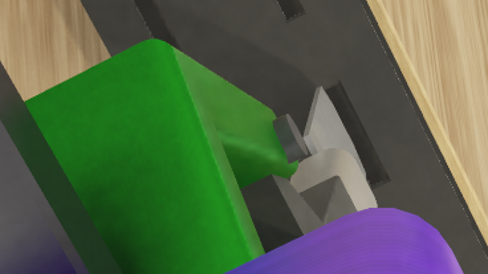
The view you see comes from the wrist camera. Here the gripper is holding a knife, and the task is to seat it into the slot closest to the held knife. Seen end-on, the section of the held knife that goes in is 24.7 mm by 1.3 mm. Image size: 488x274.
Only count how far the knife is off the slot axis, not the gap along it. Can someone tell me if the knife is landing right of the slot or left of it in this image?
It's landing left of it.

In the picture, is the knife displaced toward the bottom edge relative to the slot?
No

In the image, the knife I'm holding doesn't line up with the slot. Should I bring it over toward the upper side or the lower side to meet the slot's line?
lower
